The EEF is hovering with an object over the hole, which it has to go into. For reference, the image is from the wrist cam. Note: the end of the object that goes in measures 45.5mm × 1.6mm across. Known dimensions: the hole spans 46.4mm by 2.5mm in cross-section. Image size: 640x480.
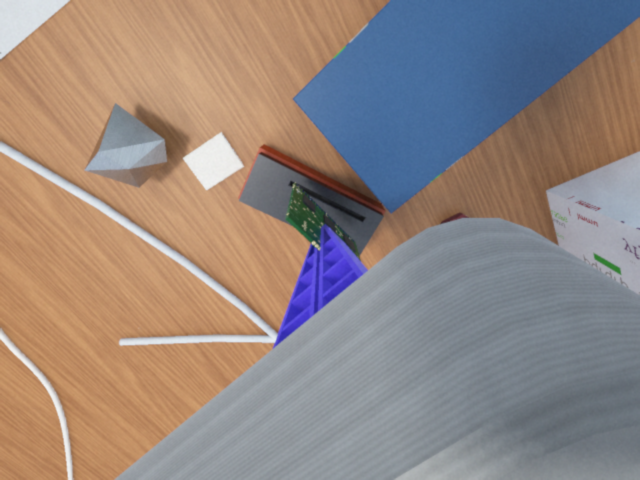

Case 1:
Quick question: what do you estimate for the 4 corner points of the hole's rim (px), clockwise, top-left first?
[290, 181], [365, 218], [363, 221], [289, 185]

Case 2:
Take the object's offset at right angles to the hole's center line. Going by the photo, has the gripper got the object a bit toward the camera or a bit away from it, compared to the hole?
A bit away from the camera, 3.1 mm.

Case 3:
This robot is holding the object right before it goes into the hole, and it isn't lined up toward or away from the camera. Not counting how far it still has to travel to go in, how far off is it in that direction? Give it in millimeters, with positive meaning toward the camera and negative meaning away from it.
-3.1 mm

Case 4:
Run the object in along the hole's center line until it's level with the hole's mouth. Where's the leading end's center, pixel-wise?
[325, 207]

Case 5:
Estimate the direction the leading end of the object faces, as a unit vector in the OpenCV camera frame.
[-0.02, -0.39, 0.92]

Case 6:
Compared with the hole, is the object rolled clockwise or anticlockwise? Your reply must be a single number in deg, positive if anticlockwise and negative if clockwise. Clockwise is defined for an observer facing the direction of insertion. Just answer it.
-19.2

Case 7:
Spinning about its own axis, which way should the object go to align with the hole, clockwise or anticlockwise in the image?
It should go anticlockwise.

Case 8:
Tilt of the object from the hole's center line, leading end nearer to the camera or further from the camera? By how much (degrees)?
0.1 degrees nearer

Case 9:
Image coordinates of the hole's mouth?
[328, 202]

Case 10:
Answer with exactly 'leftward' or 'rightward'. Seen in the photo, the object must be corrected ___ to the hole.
rightward

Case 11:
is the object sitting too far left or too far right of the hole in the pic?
too far left

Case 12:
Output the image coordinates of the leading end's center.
[325, 214]
